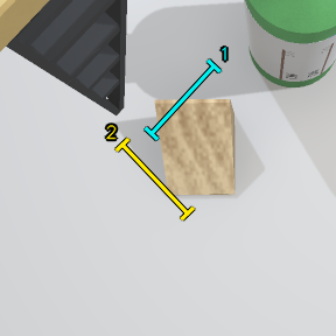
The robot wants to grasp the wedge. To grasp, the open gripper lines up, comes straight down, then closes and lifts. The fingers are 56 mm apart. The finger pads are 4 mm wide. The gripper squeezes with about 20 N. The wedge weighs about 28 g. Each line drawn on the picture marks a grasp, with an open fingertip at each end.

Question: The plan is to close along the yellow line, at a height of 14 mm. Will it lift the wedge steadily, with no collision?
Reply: No
